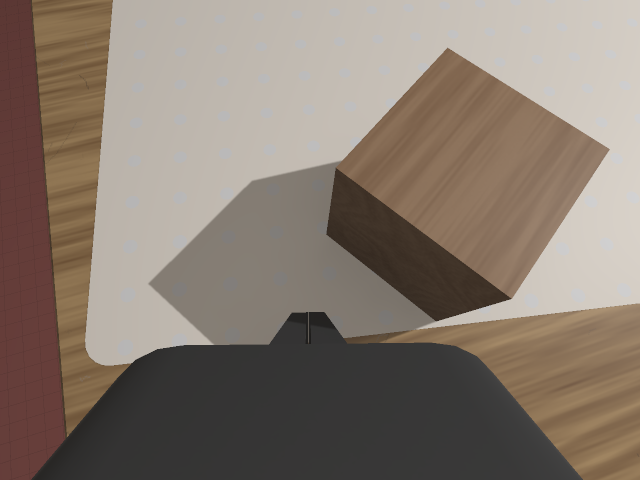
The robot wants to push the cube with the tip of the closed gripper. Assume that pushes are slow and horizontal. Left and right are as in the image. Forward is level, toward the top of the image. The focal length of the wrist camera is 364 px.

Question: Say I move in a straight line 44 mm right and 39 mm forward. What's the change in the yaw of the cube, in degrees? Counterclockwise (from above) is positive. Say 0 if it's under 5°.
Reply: 0

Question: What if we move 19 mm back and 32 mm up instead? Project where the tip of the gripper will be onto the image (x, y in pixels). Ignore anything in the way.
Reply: (307, 376)

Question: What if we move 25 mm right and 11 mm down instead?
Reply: (366, 326)
